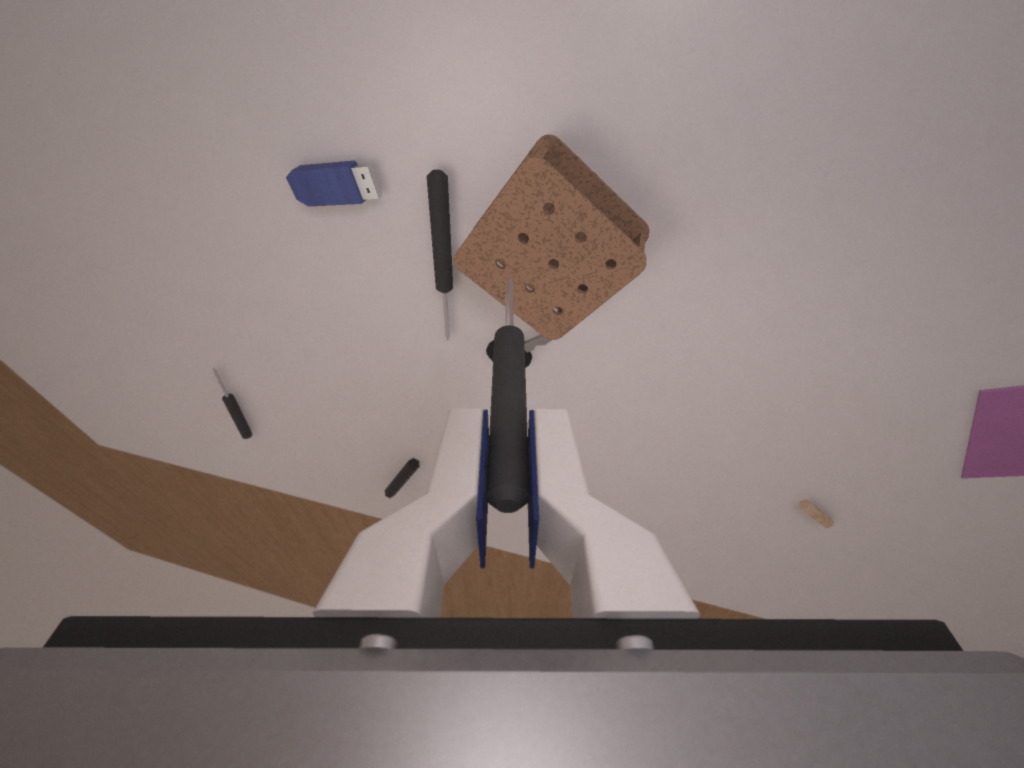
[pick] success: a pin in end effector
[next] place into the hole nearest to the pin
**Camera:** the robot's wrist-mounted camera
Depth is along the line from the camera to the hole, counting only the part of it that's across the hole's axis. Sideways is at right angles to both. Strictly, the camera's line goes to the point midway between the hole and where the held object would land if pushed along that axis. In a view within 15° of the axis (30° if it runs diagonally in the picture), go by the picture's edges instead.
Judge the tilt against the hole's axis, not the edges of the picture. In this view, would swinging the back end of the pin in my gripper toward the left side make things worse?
No

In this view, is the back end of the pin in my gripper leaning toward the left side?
No

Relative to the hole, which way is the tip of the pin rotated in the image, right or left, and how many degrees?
Left, 12 degrees

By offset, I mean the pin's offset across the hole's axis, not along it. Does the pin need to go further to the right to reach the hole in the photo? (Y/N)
N

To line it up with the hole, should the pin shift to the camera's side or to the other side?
the camera's side

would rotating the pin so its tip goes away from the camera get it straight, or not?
no

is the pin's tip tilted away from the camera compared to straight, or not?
yes

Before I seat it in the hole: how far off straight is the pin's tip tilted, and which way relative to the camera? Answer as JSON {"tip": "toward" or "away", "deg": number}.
{"tip": "away", "deg": 9}
